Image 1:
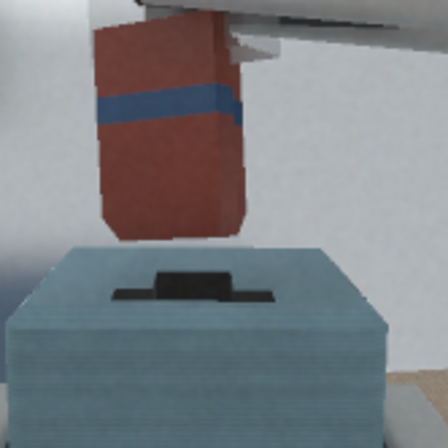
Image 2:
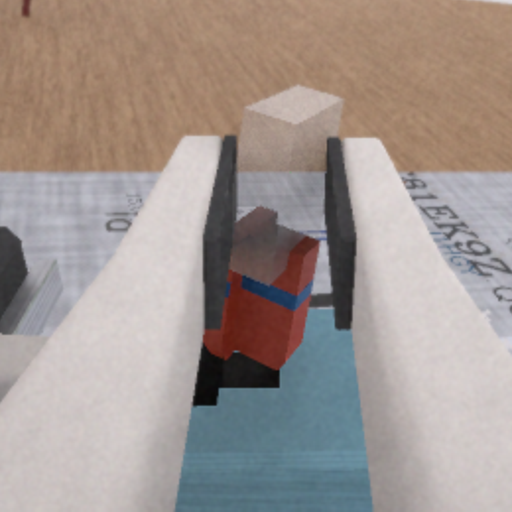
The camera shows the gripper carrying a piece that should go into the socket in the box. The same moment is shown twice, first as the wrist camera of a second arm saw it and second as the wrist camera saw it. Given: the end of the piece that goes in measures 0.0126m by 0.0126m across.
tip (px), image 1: (193, 237)
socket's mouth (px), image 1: (193, 285)
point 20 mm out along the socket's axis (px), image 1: (193, 68)
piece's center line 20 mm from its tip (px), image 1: (183, 30)
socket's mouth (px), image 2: (234, 369)
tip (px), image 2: (256, 348)
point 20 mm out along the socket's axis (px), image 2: (234, 259)
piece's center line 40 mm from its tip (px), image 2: (296, 108)
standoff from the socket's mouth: 4.0 mm
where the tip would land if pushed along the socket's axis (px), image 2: (255, 369)
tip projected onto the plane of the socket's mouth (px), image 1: (193, 278)

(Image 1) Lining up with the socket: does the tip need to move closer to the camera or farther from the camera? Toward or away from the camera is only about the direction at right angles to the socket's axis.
closer

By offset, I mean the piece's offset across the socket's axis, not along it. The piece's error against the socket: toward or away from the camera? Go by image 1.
Away

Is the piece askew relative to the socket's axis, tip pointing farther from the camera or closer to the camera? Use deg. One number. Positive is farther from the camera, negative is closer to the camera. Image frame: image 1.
-8

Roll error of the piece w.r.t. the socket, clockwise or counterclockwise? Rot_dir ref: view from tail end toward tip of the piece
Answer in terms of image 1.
clockwise

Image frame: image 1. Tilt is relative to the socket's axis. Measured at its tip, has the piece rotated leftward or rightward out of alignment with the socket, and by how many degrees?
Rightward, 3°

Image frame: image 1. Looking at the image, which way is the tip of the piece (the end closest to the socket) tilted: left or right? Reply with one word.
right

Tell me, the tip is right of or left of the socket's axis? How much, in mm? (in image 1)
0.0 mm
